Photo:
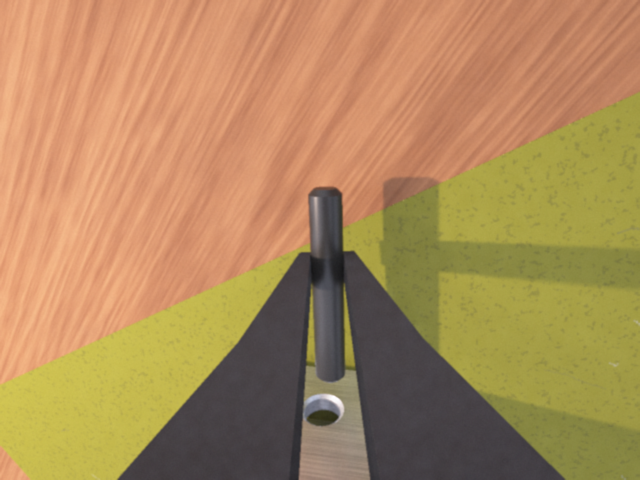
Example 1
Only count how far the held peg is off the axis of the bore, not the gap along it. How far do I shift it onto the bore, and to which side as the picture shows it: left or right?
3.9 mm to the left

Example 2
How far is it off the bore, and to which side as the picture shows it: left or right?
3.9 mm to the right

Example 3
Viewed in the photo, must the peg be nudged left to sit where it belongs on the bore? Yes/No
Yes

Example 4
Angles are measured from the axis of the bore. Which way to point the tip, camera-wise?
Away from the camera.

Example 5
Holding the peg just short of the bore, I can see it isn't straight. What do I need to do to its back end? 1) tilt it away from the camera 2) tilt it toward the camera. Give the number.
2

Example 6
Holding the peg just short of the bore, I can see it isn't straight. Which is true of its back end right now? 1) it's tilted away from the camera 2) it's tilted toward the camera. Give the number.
1

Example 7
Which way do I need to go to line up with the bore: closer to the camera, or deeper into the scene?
Closer to the camera.
